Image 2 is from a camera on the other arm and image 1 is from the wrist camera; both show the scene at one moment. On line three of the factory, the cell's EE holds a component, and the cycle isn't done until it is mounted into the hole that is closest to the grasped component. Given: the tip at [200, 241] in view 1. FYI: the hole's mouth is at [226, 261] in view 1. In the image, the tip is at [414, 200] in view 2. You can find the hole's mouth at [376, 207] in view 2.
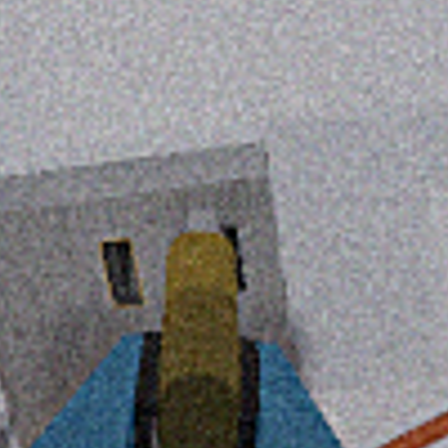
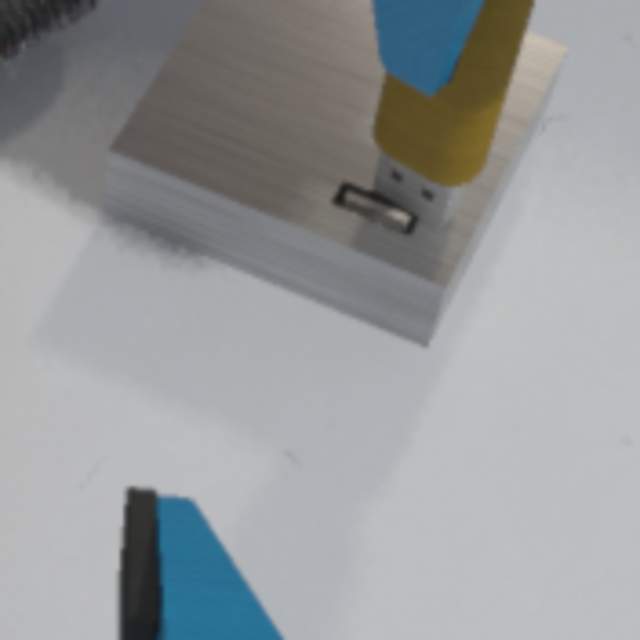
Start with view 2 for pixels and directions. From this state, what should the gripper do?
Roll the component 12° counterclockwise, as seen from its back end. Move the component 5.0 mm left and 2.9 mm closer to the camera. Then guide it straight in.
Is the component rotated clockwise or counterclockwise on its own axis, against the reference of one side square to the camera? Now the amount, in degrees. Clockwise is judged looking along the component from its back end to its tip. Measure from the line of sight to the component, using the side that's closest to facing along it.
22° clockwise
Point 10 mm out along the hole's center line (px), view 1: [225, 291]
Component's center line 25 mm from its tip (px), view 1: [199, 320]
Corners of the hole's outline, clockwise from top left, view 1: [206, 229], [236, 225], [246, 291], [217, 295]
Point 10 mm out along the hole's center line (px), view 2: [387, 162]
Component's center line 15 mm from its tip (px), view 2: [431, 134]
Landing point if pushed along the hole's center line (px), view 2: [414, 201]
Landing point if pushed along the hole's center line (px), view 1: [200, 240]
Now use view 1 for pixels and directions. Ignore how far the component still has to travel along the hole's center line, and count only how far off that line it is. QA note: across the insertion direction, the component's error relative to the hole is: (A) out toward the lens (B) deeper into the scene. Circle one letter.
A
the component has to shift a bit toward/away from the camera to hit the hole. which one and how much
away, 3.6 mm
